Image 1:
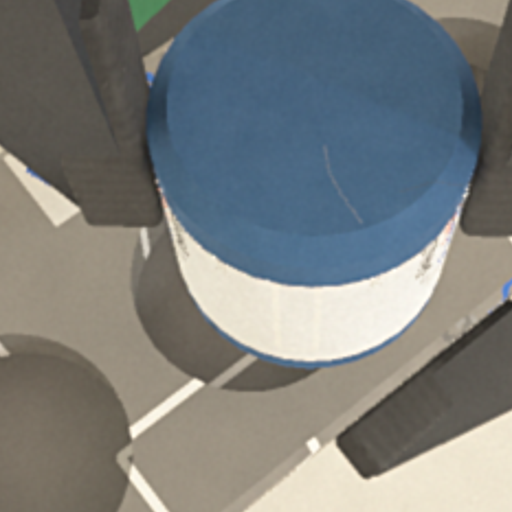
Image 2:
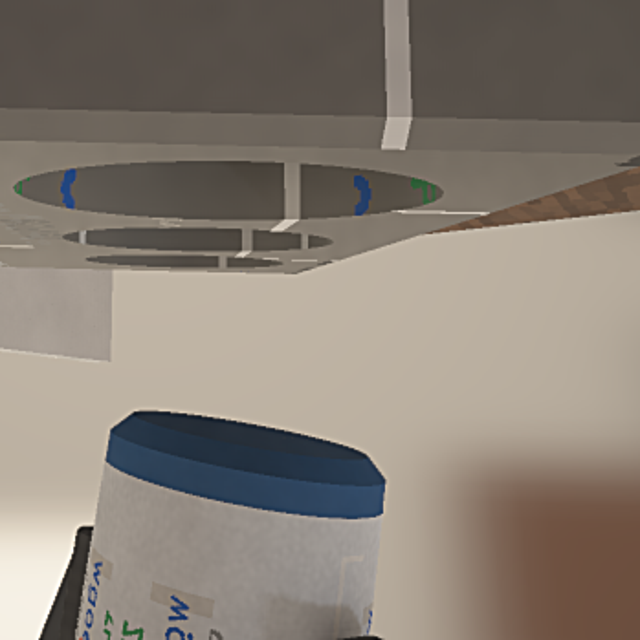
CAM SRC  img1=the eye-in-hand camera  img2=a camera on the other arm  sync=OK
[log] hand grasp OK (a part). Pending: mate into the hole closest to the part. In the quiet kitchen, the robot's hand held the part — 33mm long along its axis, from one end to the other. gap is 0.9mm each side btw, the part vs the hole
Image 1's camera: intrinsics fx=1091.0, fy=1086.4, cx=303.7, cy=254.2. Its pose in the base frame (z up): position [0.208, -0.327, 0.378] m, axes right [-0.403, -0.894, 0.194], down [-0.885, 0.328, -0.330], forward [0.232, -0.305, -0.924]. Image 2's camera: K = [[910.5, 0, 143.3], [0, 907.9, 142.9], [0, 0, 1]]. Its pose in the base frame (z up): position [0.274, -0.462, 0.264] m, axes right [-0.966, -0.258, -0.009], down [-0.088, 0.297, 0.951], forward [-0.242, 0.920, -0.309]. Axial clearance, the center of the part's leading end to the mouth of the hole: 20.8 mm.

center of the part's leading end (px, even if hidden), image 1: x=310, y=249
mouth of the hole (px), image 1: x=249, y=275
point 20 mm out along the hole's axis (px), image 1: x=256, y=231
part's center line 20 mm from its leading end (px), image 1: x=312, y=170
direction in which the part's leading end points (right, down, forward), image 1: [-0.01, 0.38, 0.92]
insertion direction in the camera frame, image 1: [-0.09, 0.27, 0.96]
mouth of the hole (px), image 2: x=196, y=241
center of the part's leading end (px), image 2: x=248, y=433
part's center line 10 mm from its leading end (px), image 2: x=234, y=530
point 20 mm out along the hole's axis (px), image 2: x=194, y=420
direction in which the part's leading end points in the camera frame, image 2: [0.16, -0.97, 0.19]
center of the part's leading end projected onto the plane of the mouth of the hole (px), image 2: x=248, y=239
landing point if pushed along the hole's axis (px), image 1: x=295, y=293

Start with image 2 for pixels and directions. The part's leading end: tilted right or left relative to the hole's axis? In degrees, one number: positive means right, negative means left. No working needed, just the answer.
8

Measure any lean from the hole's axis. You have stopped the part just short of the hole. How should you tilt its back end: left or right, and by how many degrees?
Right, 8°

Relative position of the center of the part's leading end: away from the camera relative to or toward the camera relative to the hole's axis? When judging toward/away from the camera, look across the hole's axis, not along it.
toward

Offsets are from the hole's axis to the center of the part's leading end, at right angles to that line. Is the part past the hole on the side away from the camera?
No

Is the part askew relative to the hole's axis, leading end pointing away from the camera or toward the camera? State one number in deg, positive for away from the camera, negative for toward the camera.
1

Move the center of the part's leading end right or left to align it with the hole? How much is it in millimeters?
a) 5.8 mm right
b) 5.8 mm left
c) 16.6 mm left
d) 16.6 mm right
b

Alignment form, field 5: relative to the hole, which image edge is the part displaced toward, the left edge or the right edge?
Right edge

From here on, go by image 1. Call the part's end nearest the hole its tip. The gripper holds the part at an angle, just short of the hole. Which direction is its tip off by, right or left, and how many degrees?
Right, 5 degrees

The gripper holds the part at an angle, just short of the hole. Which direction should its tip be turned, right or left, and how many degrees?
Left, 5 degrees
